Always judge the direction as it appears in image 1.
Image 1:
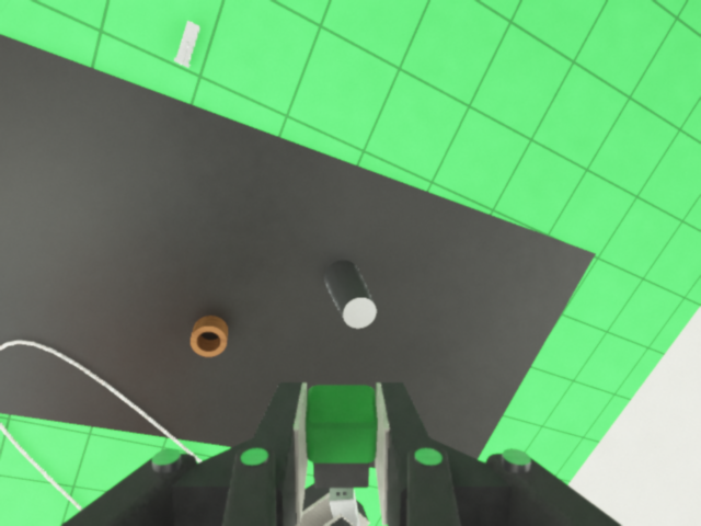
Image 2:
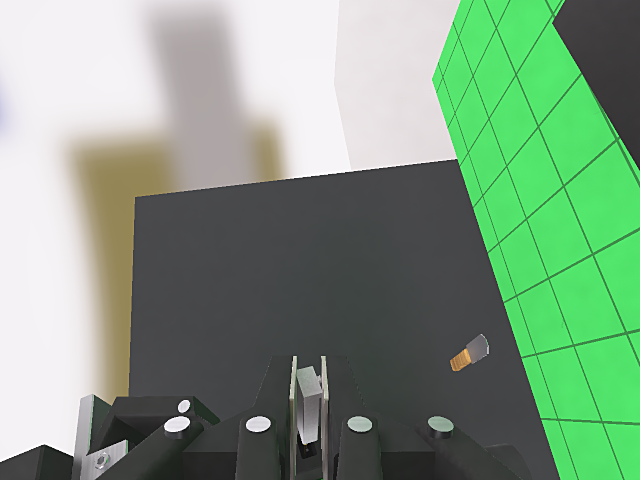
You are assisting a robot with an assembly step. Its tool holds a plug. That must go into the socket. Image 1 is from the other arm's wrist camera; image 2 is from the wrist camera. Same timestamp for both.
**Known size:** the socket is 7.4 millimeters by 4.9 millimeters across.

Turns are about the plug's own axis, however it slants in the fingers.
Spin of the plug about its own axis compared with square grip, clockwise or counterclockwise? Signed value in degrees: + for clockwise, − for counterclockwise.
17
